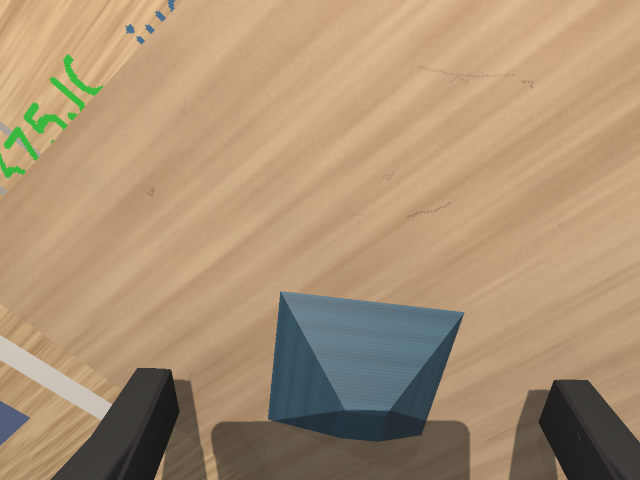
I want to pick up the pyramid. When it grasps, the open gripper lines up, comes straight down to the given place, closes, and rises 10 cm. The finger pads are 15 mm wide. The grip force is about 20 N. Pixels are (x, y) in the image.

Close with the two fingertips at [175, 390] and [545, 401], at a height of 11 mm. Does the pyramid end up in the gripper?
No.
